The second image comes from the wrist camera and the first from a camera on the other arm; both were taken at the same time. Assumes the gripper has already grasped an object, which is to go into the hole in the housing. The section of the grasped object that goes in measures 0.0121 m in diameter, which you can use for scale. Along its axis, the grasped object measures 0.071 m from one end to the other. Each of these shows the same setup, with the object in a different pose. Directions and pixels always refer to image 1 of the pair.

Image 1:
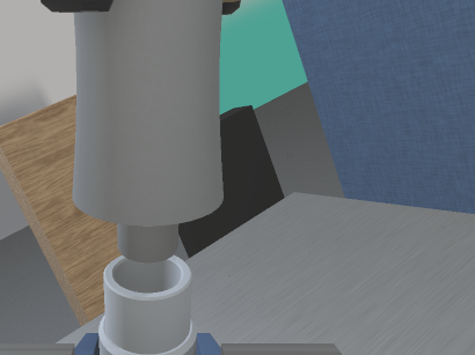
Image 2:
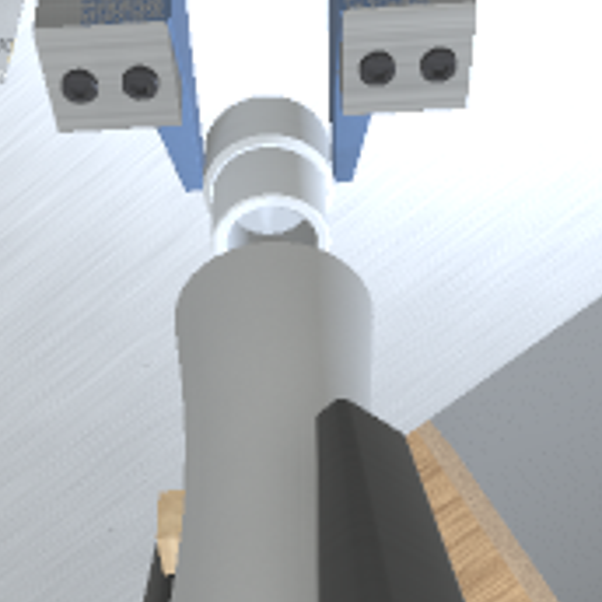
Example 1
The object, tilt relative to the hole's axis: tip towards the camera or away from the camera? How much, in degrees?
0°

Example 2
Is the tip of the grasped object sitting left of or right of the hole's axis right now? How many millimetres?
0.0 mm

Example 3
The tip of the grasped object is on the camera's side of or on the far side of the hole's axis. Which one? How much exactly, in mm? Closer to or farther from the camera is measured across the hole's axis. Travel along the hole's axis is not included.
0.0 mm

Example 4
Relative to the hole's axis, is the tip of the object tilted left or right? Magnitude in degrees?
0°

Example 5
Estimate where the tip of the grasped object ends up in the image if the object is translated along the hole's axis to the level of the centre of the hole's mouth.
(147, 271)

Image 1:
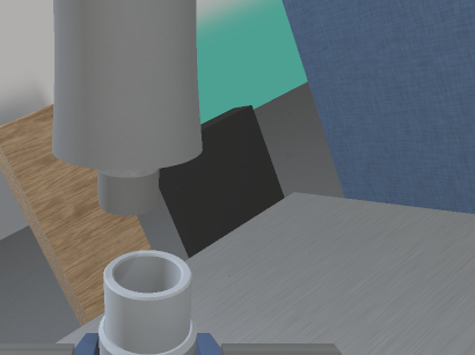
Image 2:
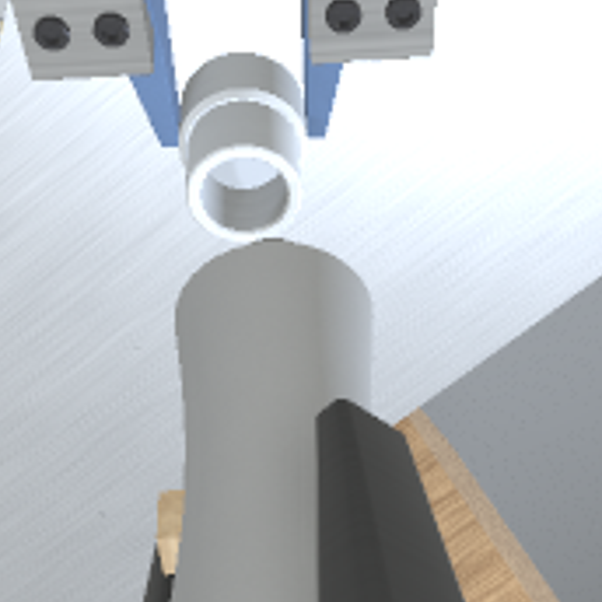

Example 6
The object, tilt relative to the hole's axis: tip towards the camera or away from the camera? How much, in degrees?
0°

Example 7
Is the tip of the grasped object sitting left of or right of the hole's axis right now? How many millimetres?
3.8 mm left

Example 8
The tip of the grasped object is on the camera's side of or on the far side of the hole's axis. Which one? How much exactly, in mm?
3.5 mm to the far side

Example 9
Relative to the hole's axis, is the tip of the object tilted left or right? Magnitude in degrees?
0°

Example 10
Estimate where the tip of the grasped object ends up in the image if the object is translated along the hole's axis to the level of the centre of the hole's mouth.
(129, 262)

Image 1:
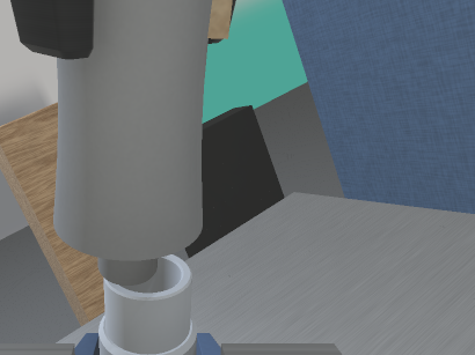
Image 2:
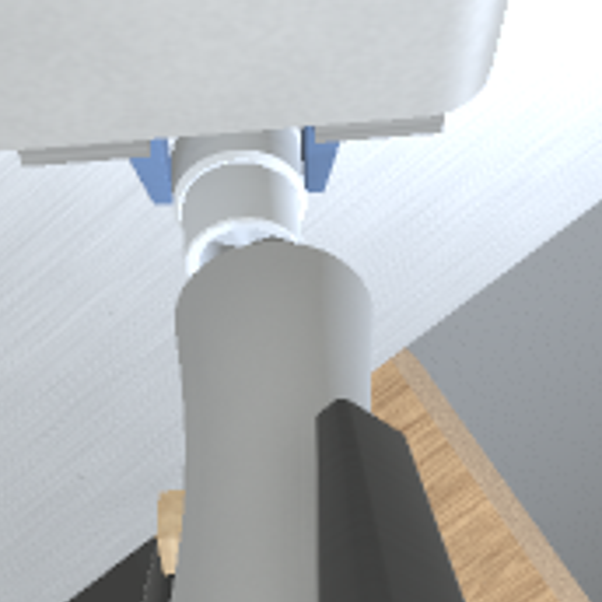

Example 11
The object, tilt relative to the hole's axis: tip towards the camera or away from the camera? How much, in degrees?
5° away

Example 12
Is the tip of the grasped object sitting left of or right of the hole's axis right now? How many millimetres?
4.1 mm left

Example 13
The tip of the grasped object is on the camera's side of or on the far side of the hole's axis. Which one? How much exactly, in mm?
0.3 mm to the far side

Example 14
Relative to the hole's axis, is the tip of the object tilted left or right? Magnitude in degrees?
2° left

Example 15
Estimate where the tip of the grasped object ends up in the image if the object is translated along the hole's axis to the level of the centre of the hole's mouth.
(127, 271)

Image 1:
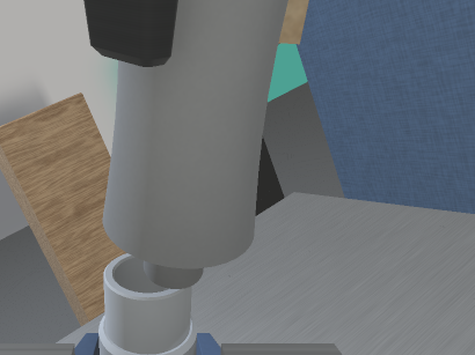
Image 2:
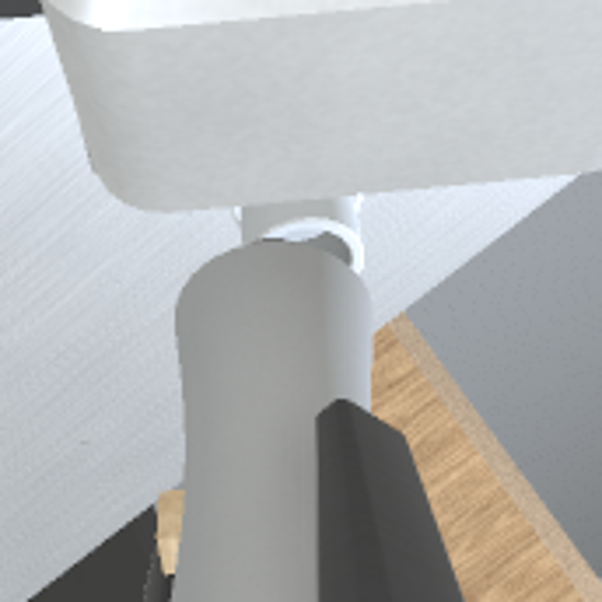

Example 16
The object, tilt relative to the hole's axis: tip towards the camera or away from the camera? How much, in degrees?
7° away

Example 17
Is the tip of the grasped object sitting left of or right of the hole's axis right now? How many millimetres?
5.1 mm right

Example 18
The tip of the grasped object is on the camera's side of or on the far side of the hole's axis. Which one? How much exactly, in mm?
0.5 mm to the camera's side

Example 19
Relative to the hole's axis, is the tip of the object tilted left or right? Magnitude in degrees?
3° left

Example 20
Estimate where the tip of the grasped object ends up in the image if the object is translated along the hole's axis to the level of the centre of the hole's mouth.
(172, 273)

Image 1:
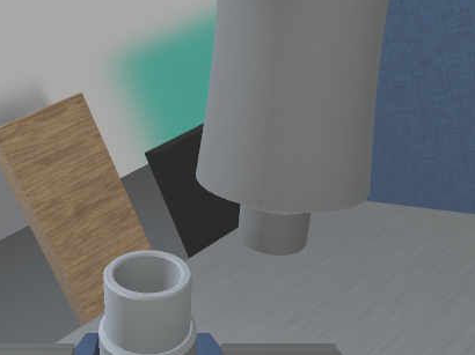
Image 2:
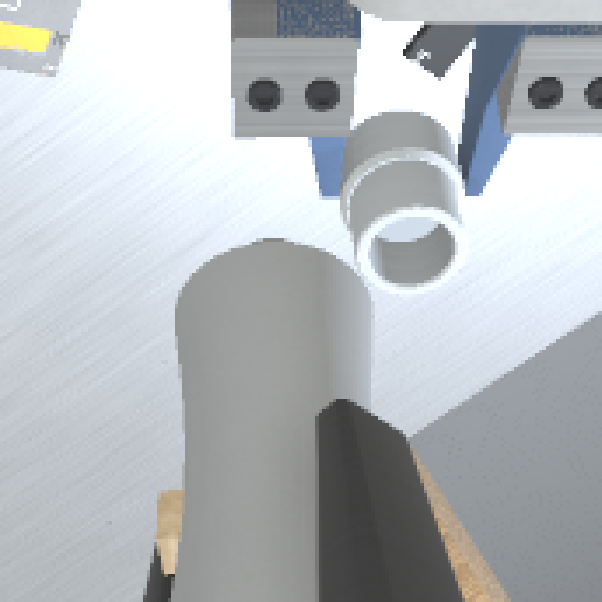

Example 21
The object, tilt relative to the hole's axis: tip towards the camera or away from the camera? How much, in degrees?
0°

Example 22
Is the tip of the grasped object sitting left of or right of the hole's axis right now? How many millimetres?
23.2 mm right

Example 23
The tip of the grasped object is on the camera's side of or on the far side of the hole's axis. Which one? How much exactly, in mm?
2.3 mm to the camera's side

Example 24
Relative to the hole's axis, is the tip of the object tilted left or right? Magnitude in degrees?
0°

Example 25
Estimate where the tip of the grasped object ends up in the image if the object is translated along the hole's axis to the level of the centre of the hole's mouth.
(265, 288)
